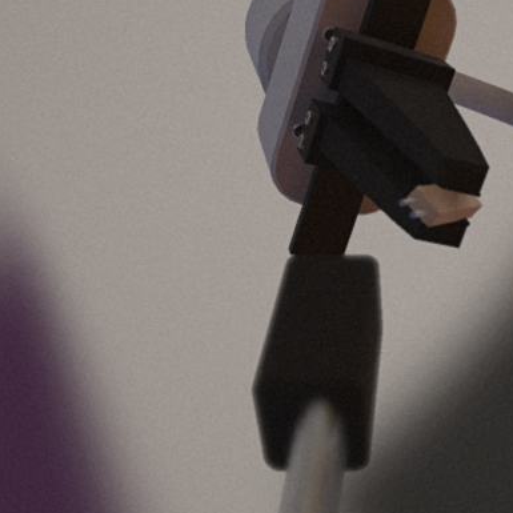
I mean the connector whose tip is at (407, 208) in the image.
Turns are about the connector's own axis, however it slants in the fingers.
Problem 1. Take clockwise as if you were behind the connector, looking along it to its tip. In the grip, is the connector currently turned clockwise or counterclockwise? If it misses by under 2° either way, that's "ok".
Counterclockwise

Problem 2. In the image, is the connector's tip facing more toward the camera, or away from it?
Toward

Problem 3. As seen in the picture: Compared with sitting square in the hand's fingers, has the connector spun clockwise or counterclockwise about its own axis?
Clockwise
